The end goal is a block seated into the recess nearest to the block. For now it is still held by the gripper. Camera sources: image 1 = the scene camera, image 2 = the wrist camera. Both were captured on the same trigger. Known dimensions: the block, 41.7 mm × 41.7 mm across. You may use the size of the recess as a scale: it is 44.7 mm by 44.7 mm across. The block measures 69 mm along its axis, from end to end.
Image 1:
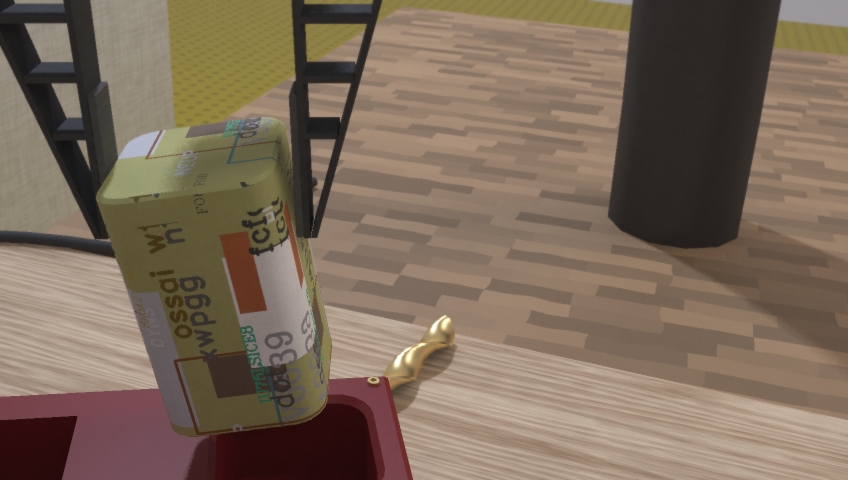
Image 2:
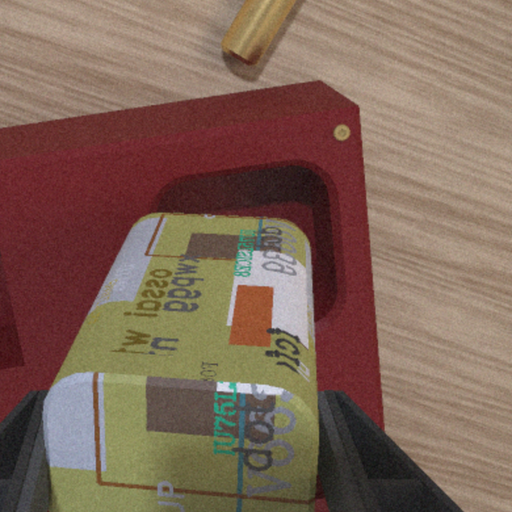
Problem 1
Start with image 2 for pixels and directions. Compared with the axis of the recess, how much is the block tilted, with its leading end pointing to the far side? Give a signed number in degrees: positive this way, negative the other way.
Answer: 0
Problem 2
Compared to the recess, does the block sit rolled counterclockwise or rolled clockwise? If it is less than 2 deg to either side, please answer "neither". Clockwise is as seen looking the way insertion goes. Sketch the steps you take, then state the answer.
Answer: Across its leading end, its midline runs from [132, 292] to [303, 302]
Matched to the recess, that would run from [133, 303] to [303, 291]
So it's rolled about 8° clockwise
Answer: clockwise
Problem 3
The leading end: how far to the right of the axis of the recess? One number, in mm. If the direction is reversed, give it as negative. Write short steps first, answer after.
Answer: Leading end at [217, 297], recess at [249, 258]
Gap along the axis ≈ 21.6 mm
Pushed straight in, it lands at [209, 264]
Its miss has a component of 40.4 px left
Scale that way ≈ 3.88 px/mm
Offset = 40.4 / 3.88 = 10.4 mm
Answer: -10.4
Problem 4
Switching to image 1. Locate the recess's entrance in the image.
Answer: [294, 444]
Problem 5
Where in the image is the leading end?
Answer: [255, 383]
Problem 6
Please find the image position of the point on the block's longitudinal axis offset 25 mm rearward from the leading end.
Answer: [235, 308]
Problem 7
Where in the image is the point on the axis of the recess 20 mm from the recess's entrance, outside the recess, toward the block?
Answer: [294, 386]
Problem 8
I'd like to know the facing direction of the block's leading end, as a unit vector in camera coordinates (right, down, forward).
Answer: [0.13, 0.87, 0.48]
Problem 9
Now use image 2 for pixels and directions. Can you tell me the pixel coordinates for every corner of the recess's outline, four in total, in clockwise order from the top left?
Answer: [150, 188], [327, 161], [342, 323], [175, 348]
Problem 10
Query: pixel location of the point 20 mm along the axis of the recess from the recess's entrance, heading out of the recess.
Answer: [260, 287]
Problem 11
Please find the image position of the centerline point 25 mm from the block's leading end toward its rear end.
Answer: [206, 352]
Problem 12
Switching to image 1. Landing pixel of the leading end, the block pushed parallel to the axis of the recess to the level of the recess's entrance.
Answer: [257, 447]
